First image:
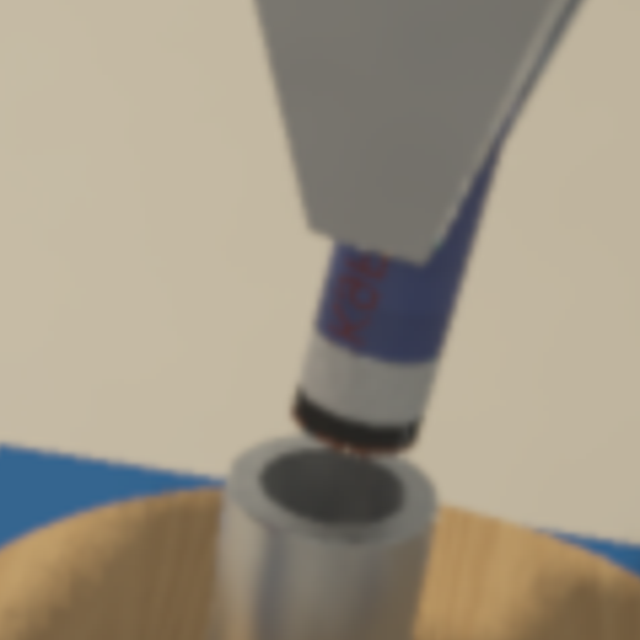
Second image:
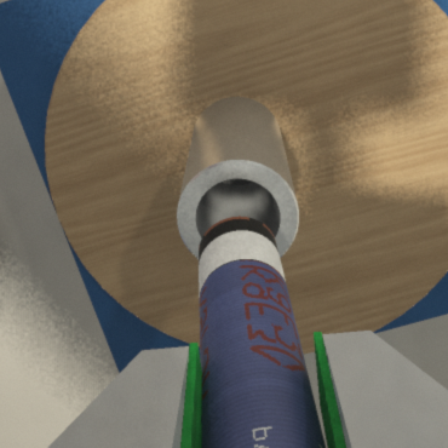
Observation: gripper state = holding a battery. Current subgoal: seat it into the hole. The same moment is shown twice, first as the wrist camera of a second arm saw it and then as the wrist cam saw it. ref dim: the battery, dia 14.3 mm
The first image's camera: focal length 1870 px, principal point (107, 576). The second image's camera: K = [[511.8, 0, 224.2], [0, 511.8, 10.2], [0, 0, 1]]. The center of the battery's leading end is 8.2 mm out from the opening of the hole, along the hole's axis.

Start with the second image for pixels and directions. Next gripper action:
Tilt the battery's rear end 5° left and 4° toward the camera, pivoting on its leading end. Shift the battery 1.3 mm toward the camera. Then guide it straight in.
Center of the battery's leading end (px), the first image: (353, 427)
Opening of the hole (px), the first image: (333, 485)
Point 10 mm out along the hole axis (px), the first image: (345, 409)
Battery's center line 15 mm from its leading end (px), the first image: (386, 304)
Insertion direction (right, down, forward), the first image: [-0.06, 0.82, 0.56]
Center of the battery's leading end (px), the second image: (237, 249)
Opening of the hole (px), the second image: (237, 218)
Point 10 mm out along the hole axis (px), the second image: (238, 249)
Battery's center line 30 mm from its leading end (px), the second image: (258, 411)
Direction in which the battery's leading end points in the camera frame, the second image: [-0.06, -0.22, 0.97]
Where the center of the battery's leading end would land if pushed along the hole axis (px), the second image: (237, 224)
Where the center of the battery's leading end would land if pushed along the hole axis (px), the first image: (343, 489)
